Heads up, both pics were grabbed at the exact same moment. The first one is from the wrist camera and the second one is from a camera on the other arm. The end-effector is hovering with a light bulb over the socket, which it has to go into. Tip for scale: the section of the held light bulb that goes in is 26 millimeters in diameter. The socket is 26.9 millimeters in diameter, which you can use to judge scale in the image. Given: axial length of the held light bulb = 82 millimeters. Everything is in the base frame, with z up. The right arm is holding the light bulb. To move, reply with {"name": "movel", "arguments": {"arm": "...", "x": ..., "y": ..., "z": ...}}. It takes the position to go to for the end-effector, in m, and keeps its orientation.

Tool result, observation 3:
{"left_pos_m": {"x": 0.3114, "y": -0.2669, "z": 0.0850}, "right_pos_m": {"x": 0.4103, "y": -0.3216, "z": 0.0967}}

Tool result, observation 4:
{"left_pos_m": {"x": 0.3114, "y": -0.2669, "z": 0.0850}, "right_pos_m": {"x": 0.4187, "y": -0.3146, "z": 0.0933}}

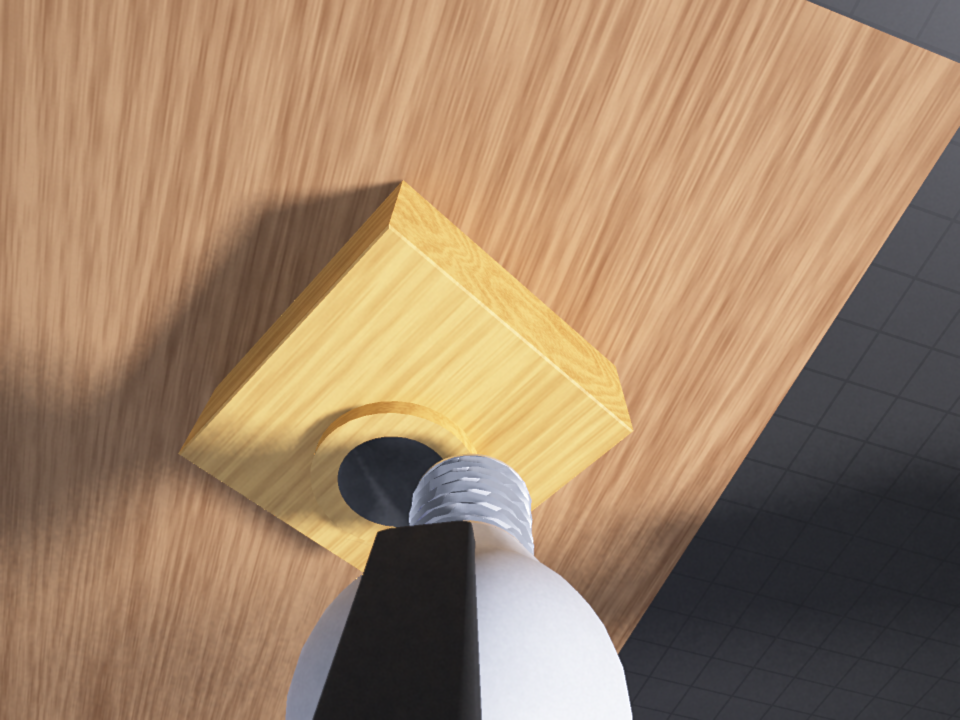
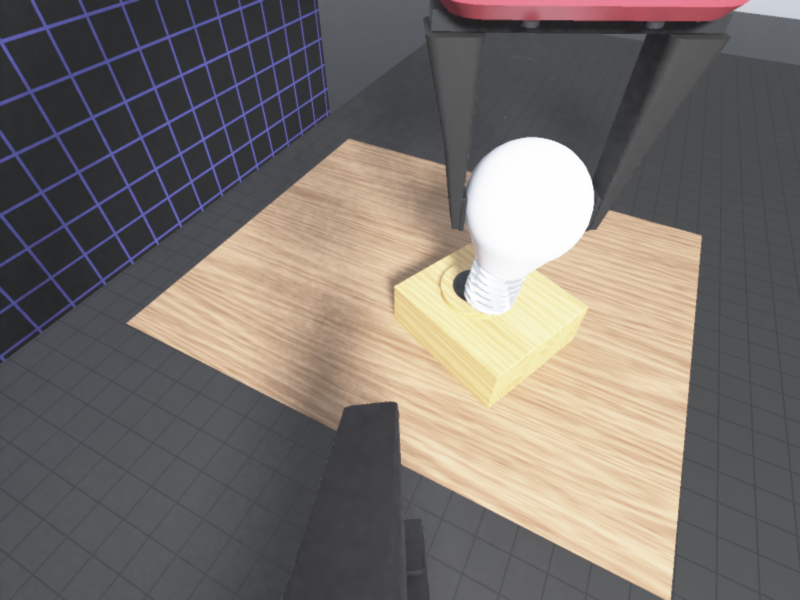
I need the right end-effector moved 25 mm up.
{"name": "movel", "arguments": {"arm": "right", "x": 0.4187, "y": -0.3146, "z": 0.1183}}
